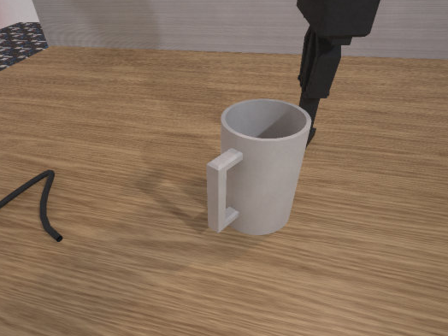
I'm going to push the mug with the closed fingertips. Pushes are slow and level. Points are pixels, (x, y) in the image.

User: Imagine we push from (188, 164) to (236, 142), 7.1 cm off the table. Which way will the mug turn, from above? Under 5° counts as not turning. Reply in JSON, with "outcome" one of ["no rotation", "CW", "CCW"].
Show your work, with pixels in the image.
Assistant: In the image, it goes mostly right.
The center of mass is at (254, 177). Projected to the push's height, it's at (256, 153).
The push's line passes above the center of mass.
Pushing right, above the center of mass, turns it clockwise.
Answer: {"outcome": "CW"}
